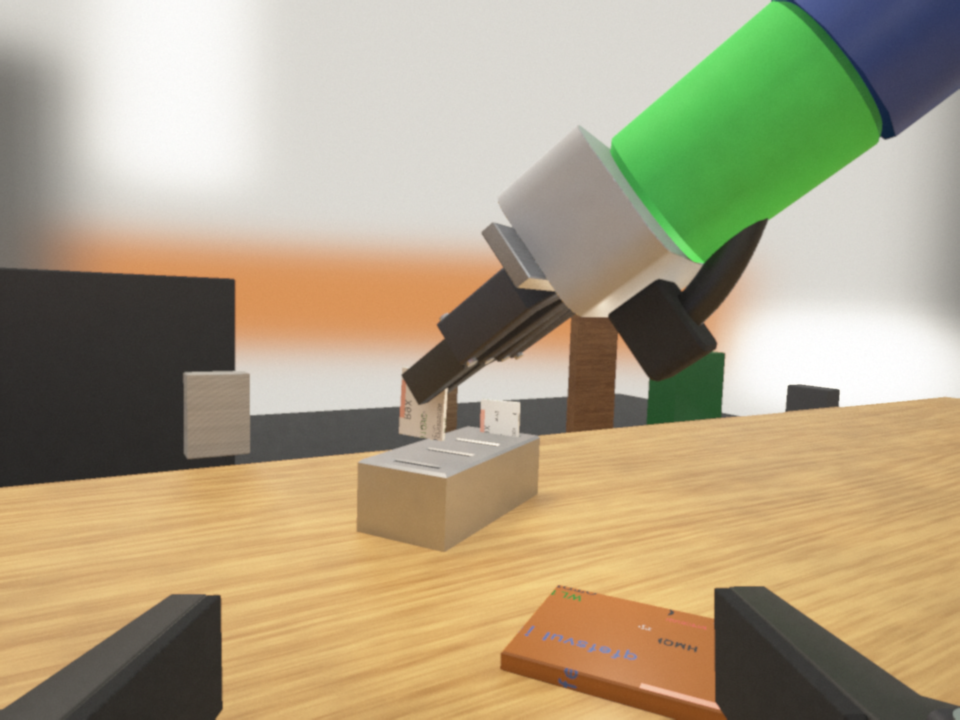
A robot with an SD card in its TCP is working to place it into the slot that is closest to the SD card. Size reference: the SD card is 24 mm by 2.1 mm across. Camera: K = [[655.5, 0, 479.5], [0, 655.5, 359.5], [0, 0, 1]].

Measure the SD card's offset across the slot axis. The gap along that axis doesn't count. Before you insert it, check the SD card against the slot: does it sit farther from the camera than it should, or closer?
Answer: Farther
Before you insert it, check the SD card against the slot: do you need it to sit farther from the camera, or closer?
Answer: Closer
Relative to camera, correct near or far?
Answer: Near
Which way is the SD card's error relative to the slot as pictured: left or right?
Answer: Right
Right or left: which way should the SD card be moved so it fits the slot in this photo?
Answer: left
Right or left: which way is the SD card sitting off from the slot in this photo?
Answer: right
